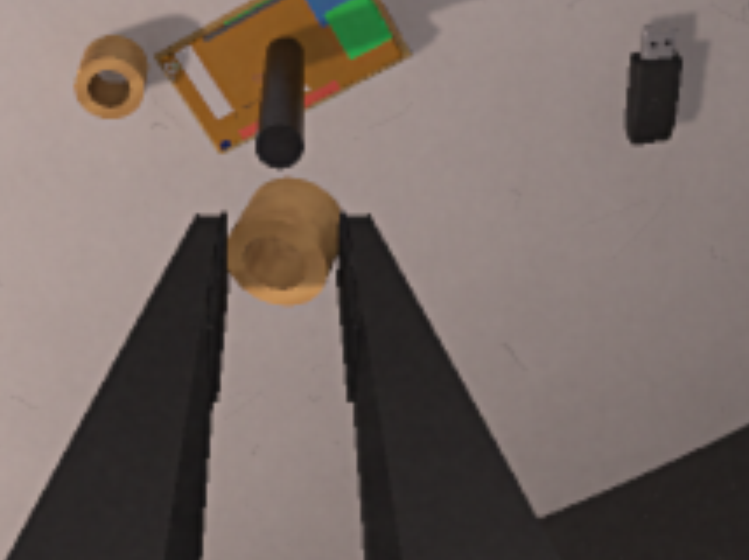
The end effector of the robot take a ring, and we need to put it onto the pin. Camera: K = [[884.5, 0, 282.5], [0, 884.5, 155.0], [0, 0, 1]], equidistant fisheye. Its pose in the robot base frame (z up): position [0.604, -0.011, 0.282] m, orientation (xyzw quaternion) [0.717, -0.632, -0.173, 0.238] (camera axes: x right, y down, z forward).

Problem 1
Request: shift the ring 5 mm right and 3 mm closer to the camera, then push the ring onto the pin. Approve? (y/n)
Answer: No. That move goes the wrong way. Swing the ring's tail end 16 deg right and 5 deg closer to the camera, pivoting on its leading end. Move the ring 5 mm left and 3 mm closer to the camera. Then guide it straight on.
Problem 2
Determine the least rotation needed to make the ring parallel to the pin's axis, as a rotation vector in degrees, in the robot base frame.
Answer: [15, 7, -2]
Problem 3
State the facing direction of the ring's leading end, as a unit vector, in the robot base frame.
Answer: [0.00, -0.35, -0.94]
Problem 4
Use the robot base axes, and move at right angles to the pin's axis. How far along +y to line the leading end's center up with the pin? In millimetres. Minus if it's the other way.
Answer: +5
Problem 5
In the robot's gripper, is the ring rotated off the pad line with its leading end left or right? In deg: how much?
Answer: 17 deg right
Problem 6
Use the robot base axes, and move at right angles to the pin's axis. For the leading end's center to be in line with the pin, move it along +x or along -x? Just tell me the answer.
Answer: +x
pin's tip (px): (279, 147)
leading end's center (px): (297, 220)
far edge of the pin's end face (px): (278, 169)
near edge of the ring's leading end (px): (298, 177)
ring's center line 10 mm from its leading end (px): (284, 245)
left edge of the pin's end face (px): (254, 146)
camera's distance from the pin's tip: 22.4 cm
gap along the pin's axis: 31 mm
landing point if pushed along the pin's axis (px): (298, 157)
